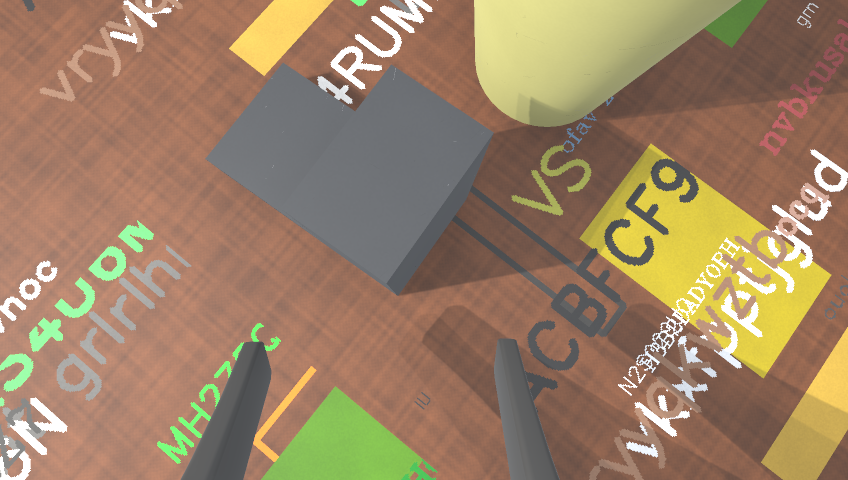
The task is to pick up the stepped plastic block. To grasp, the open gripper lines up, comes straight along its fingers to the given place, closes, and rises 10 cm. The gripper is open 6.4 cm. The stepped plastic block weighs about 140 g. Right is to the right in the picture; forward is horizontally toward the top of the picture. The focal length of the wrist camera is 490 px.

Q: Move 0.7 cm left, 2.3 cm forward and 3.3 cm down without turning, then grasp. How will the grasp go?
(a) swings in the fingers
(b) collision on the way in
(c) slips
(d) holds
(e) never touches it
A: c

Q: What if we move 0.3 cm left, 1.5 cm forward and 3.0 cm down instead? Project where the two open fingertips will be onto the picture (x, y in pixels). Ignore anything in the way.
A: [287, 304] and [472, 302]

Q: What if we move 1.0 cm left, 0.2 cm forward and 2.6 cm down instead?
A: [260, 343] and [453, 341]
